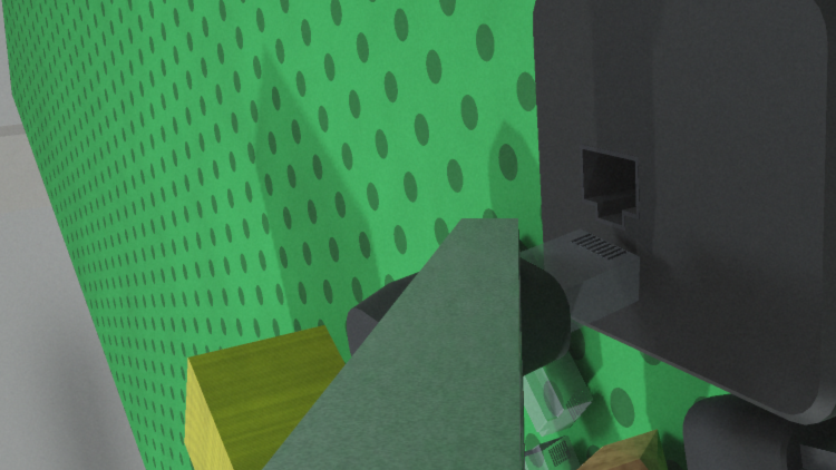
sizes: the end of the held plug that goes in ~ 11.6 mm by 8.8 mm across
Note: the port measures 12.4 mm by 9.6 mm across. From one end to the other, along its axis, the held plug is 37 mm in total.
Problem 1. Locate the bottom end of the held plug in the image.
[610, 263]
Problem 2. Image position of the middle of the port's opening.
[608, 180]
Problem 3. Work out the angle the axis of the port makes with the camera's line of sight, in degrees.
55 deg
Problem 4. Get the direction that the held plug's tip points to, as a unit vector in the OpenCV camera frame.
[0.76, -0.29, 0.59]
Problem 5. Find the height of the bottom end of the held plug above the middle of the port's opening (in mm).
3.6 mm
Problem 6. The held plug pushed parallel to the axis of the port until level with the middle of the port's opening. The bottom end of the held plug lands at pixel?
[631, 258]
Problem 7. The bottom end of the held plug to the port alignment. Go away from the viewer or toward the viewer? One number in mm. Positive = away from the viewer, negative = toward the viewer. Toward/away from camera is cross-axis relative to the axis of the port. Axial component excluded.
1.4
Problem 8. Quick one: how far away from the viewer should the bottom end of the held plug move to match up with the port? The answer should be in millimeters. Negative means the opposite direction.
1.4
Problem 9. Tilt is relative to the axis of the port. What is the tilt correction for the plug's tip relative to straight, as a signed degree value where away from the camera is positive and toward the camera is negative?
-5°
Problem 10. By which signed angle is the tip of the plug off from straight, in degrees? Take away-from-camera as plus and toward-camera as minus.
+5°
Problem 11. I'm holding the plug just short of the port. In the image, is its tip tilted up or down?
Up
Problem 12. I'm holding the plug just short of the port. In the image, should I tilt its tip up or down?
Down
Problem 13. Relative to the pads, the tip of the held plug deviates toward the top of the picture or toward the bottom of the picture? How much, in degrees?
0 deg
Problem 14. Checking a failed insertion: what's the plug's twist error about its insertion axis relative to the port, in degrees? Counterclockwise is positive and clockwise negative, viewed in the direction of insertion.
-10°
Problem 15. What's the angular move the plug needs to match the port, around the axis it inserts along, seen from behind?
10 degrees counterclockwise
